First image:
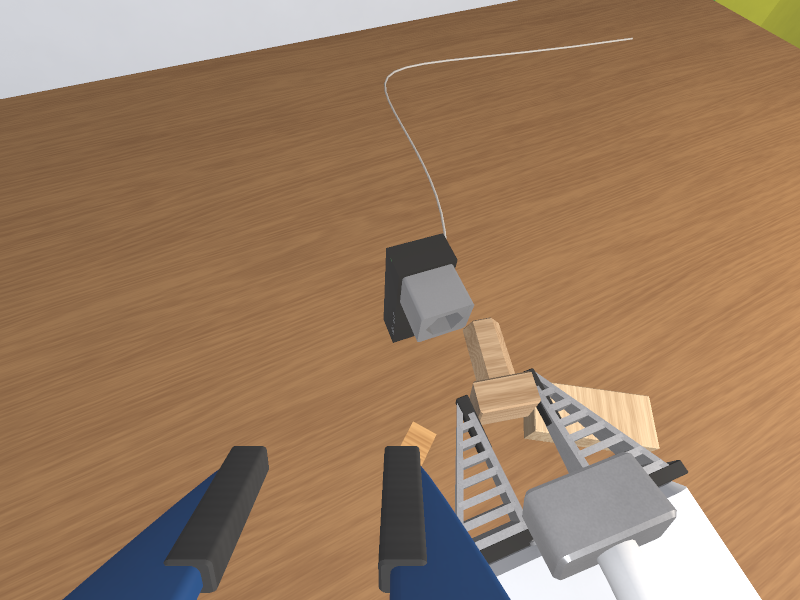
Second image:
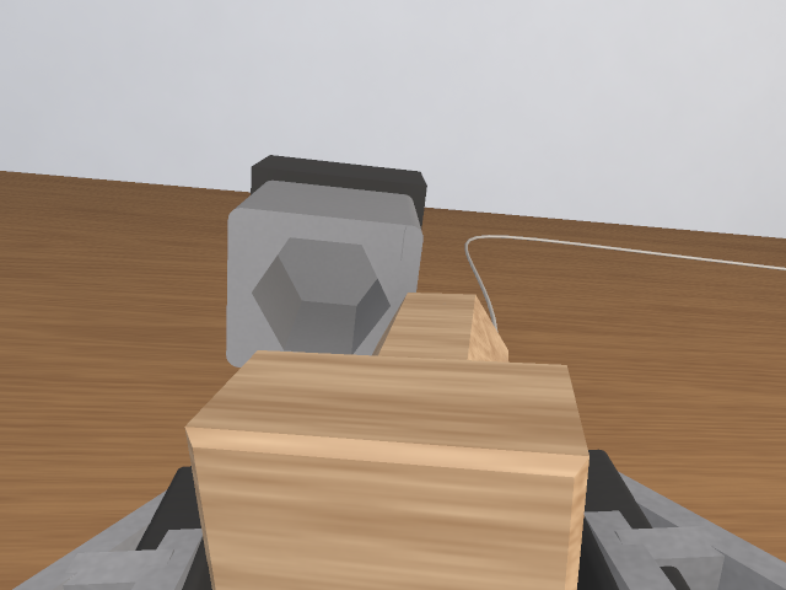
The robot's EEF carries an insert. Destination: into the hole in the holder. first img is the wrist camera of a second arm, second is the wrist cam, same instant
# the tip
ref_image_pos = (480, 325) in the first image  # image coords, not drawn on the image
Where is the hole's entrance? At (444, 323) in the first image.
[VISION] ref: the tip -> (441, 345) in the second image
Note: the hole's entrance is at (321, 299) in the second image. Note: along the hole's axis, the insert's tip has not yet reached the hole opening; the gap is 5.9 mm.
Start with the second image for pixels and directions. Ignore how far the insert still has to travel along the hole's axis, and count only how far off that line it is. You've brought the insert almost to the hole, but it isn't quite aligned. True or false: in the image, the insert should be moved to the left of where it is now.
True

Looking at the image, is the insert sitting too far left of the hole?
No

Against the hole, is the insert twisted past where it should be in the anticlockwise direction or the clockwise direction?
anticlockwise

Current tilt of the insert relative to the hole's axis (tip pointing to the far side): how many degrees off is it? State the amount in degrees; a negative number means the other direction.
1

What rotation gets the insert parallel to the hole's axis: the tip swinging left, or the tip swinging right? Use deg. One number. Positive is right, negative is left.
-11

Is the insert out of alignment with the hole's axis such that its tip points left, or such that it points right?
Right

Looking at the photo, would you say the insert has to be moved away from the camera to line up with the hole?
No
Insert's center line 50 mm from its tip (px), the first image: (506, 414)
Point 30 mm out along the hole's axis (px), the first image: (468, 373)
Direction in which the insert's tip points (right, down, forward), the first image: [-0.16, -0.85, 0.50]
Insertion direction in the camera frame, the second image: [-0.03, -0.34, 0.94]
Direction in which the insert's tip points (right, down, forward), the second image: [0.17, -0.32, 0.93]
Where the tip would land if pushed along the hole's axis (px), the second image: (438, 330)
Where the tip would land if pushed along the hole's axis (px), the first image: (475, 316)
